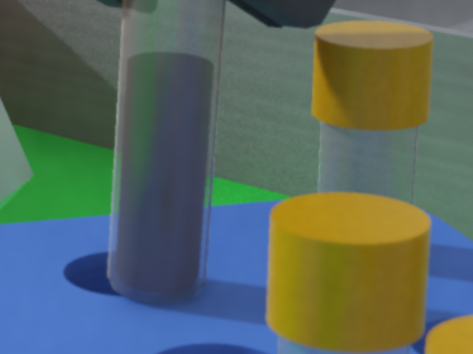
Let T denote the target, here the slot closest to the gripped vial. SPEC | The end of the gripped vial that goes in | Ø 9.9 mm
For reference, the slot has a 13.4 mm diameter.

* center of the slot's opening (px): (127, 273)
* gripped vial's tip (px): (155, 286)
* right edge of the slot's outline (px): (192, 275)
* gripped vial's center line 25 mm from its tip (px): (171, 48)
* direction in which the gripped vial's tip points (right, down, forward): [-0.02, 0.96, 0.28]

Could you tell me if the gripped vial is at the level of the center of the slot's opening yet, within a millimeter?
yes
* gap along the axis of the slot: 0 mm
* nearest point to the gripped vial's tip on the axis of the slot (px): (127, 270)
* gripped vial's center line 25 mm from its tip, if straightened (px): (160, 48)
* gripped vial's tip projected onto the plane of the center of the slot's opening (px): (155, 289)

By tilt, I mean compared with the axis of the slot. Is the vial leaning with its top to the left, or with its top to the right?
Top to the right

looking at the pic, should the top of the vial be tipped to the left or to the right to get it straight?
left

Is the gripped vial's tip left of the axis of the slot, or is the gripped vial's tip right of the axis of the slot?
right

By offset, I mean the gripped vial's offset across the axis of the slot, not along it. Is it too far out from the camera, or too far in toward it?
Too far in toward the camera, 5 mm.
